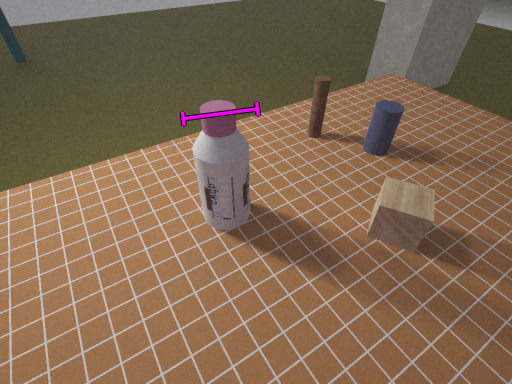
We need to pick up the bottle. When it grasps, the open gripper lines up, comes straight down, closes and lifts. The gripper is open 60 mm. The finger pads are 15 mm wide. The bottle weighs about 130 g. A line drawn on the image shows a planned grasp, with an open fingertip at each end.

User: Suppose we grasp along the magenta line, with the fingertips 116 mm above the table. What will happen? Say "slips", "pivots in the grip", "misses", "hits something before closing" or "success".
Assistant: success
